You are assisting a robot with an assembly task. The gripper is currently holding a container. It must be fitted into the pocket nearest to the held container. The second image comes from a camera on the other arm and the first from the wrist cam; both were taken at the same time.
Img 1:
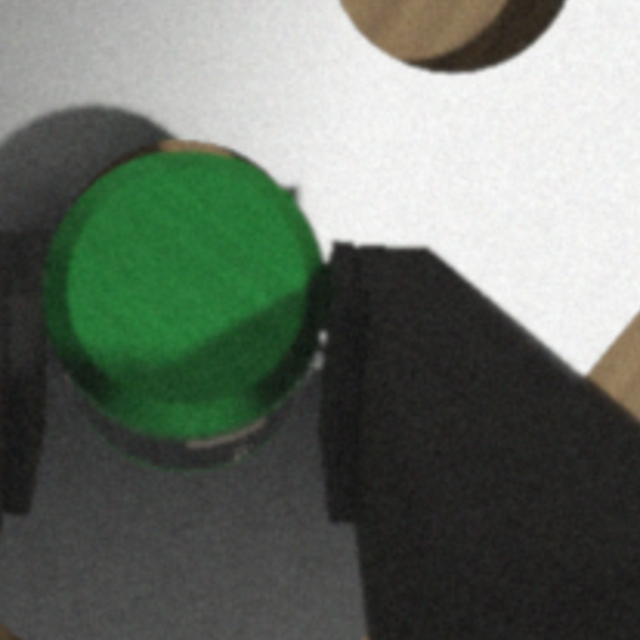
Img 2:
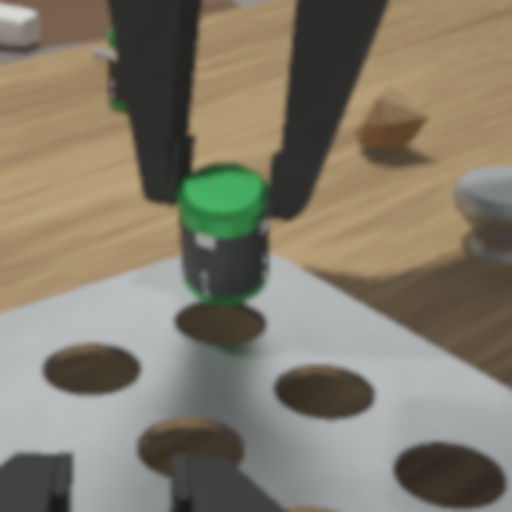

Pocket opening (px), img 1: [184, 268]
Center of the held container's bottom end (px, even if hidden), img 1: [187, 350]
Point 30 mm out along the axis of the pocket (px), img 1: [182, 305]
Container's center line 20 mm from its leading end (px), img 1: [187, 310]
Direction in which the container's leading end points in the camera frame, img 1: [-0.04, 0.27, 0.96]
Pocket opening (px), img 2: [220, 321]
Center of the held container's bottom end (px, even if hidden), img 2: [225, 279]
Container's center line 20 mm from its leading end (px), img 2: [224, 220]
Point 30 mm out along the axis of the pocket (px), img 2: [225, 214]
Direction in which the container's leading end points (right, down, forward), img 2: [0.05, 0.65, 0.76]
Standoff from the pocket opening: 8.8 mm
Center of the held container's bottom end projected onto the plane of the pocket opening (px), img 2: [224, 309]
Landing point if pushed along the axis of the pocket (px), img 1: [187, 337]
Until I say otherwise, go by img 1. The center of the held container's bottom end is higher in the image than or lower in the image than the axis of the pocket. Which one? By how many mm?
6.6 mm lower
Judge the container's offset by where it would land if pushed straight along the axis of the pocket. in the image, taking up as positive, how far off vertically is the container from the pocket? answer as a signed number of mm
-6.6 mm
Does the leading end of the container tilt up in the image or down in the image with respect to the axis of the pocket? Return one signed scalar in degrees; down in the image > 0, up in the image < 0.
17.1
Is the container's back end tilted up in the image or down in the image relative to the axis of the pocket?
Up
